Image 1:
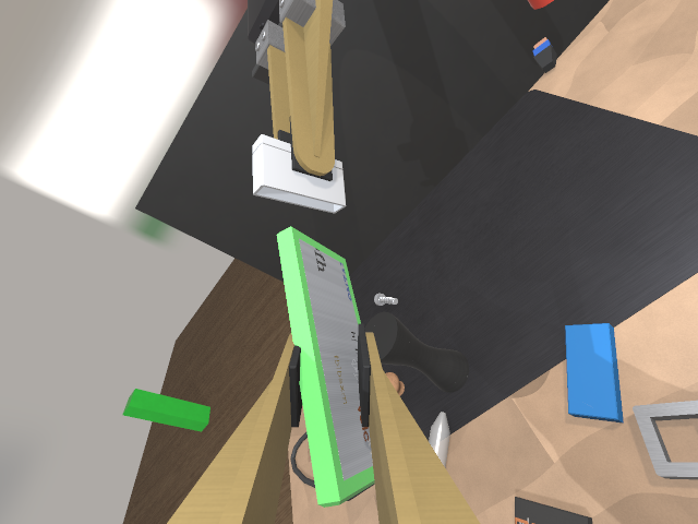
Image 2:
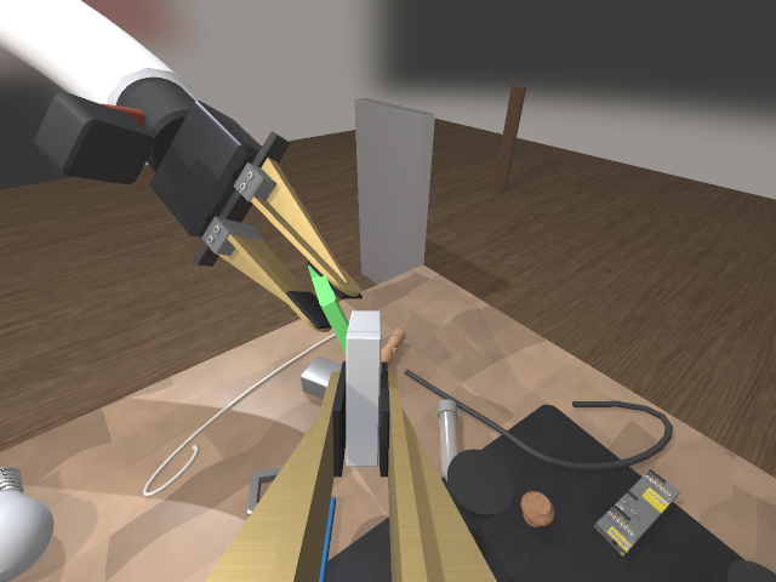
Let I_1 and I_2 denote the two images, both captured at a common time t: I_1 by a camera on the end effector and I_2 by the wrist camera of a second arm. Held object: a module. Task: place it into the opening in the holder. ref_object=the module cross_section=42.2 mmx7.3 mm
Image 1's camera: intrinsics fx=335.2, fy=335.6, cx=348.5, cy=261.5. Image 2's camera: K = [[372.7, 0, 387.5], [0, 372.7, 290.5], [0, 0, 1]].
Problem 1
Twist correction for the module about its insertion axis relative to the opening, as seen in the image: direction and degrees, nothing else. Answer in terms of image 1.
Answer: counterclockwise 25°
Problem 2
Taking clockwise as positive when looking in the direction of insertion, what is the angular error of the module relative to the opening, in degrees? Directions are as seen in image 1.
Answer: 25°
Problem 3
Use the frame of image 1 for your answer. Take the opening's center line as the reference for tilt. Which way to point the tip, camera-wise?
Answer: Toward the camera.
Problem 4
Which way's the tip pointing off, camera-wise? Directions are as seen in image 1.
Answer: Away from the camera.
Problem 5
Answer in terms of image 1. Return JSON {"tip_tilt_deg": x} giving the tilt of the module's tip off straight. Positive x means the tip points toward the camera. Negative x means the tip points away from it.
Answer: {"tip_tilt_deg": -11}
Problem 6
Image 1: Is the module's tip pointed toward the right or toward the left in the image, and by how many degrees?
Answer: Toward the left, 7°
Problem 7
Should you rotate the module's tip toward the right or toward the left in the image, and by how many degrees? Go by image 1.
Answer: Toward the right, 7°
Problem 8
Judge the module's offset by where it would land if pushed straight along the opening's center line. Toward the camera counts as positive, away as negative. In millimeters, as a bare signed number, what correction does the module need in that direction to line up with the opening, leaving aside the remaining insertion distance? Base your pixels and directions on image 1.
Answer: -7
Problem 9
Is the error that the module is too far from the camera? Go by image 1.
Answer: No
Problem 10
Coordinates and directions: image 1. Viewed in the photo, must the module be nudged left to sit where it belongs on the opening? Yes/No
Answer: Yes
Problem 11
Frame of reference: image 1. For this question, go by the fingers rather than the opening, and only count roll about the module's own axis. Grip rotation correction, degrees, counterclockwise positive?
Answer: -31°
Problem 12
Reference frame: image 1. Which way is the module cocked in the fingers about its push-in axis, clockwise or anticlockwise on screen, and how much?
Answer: anticlockwise, 31°
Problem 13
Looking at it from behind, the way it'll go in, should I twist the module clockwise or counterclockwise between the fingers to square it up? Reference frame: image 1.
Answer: clockwise
